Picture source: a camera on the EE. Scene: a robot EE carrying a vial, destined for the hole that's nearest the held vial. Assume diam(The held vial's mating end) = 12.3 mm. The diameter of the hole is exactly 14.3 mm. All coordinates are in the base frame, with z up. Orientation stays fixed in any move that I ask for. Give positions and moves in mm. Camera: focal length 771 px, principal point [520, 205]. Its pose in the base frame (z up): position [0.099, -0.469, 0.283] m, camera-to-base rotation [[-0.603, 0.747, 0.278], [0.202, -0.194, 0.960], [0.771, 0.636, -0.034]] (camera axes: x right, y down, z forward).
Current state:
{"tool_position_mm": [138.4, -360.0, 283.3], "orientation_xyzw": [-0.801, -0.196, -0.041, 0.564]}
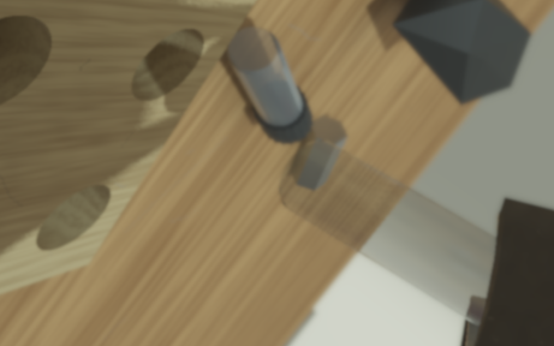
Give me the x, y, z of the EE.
[138.4, -360.0, 283.3]

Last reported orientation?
[-0.801, -0.196, -0.041, 0.564]
